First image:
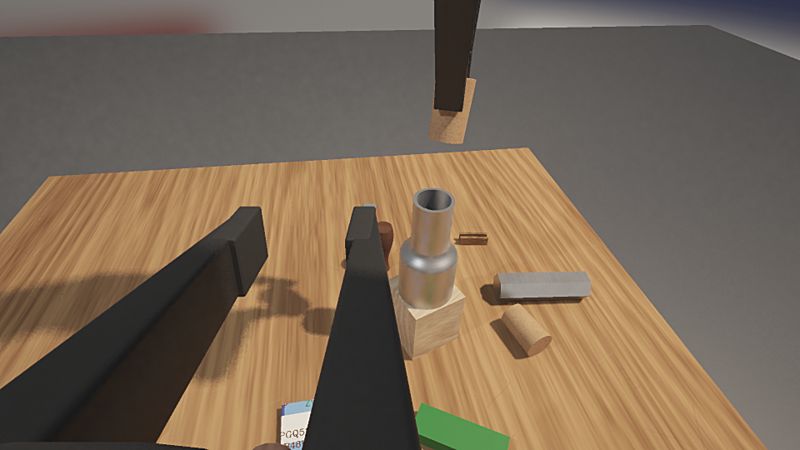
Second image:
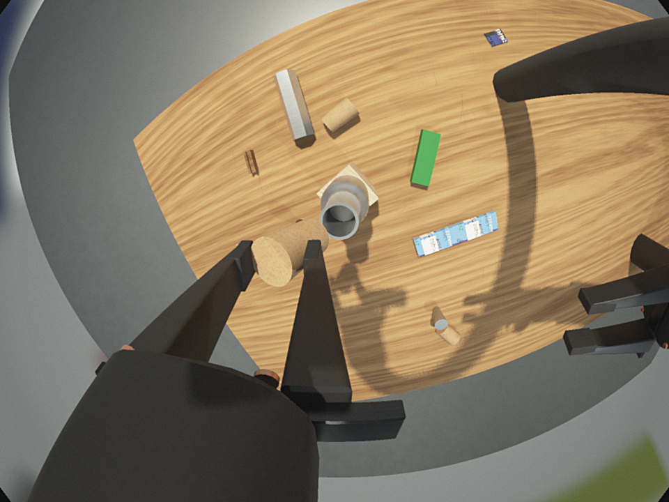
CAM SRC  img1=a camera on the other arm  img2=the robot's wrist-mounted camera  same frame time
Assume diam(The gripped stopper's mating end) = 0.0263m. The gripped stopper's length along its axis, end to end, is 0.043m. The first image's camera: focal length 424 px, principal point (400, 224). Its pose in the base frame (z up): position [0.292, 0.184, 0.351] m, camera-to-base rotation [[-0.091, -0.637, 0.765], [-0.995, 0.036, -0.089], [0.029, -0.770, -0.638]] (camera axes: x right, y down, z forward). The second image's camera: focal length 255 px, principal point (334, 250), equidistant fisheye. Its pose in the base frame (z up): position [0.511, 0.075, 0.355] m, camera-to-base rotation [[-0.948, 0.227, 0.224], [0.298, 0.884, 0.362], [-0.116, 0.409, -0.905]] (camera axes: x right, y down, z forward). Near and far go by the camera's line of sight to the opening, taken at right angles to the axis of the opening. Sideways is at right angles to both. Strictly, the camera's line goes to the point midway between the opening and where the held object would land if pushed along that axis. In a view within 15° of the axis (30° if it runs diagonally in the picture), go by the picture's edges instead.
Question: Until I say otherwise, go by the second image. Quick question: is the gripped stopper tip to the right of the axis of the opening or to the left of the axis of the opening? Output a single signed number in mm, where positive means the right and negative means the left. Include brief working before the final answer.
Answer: Tip at (311, 237), opening at (338, 221)
Gap along the axis ≈ 44.1 mm
Pushed straight in, it lands at (322, 217)
Its miss has a component of 16.4 px to the left
Scale that way ≈ 1.24 px/mm
Offset = 16.4 / 1.24 = 13.2 mm
Answer: -13.2

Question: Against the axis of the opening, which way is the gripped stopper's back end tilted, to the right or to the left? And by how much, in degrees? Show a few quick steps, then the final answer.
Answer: Tip at (311, 237)
30 mm back along its center line: (284, 253)
If it were straight, that would be at (301, 257)
The difference has a component of 16.9 px to the left
At about 1.82 px/mm, that's 16.9 / 1.82 = 9.3 mm
Its back end leans asin(9.3 / 30) = 18° that way, so its tip points to the right
Answer: 18° left
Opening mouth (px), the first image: (434, 199)
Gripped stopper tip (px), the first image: (445, 140)
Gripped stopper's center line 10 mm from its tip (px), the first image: (448, 125)
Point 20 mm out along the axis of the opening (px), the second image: (336, 229)
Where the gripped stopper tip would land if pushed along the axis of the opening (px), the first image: (440, 190)

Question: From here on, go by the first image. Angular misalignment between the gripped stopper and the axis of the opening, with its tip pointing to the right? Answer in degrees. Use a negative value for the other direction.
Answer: -3

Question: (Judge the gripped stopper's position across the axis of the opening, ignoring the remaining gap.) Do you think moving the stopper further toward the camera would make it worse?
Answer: No

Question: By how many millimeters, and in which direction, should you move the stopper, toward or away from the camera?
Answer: 12.9 mm toward the camera
